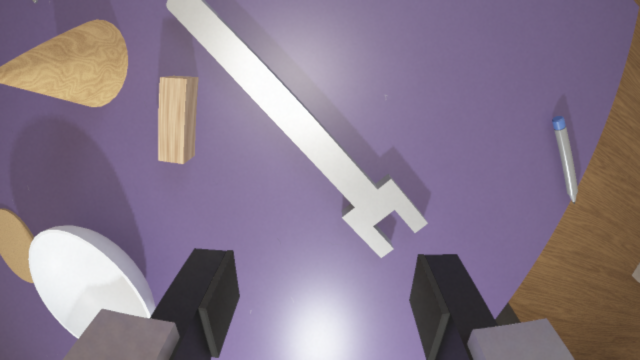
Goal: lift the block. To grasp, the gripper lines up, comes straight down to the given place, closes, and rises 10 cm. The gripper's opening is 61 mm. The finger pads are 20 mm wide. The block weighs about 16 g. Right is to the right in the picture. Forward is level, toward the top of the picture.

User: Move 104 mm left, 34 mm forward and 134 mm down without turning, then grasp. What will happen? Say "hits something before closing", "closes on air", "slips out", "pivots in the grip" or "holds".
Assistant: holds
